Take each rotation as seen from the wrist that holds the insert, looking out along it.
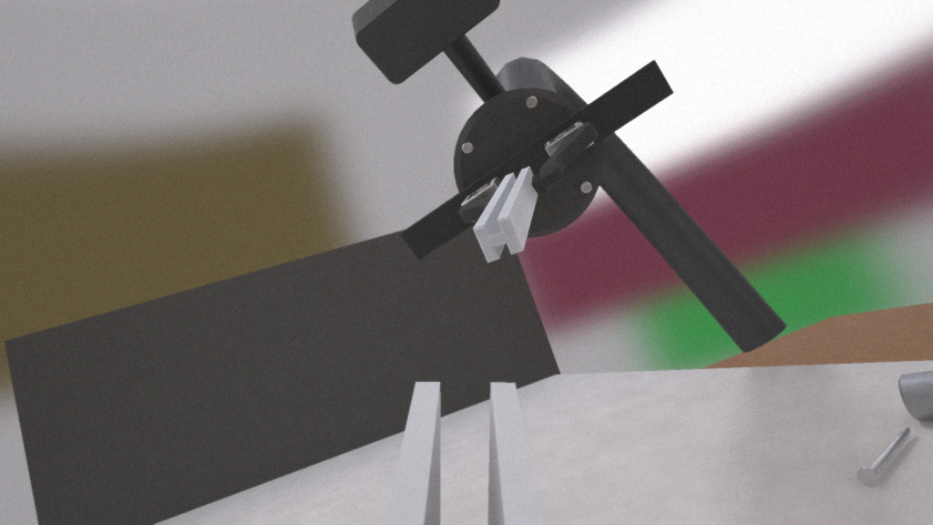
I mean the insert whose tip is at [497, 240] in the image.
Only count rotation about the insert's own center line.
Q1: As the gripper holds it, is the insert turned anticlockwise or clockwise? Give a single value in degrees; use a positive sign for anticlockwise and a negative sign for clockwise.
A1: 12
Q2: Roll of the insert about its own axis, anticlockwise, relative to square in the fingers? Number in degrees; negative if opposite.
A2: 12
